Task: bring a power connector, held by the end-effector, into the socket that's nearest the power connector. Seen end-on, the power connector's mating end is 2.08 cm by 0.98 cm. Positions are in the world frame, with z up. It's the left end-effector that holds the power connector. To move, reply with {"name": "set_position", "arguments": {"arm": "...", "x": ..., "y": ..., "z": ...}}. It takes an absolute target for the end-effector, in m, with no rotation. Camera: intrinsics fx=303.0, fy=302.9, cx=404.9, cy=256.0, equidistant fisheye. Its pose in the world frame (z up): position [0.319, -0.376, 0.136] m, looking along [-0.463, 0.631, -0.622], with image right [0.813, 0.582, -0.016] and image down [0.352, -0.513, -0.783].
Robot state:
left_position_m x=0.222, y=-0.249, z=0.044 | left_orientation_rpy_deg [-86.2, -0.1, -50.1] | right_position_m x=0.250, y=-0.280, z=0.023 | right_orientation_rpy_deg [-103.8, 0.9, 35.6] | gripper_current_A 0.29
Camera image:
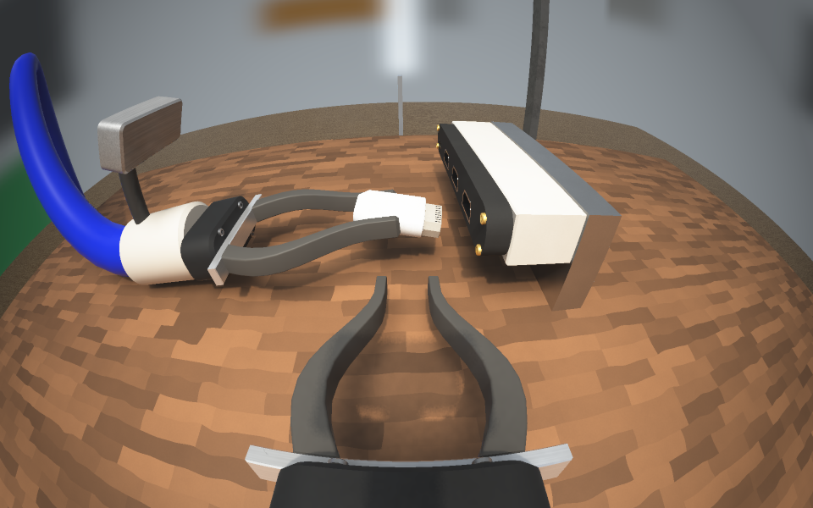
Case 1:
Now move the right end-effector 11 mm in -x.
{"name": "set_position", "arguments": {"arm": "right", "x": 0.239, "y": -0.280, "z": 0.023}}
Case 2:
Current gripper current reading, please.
0.29 A
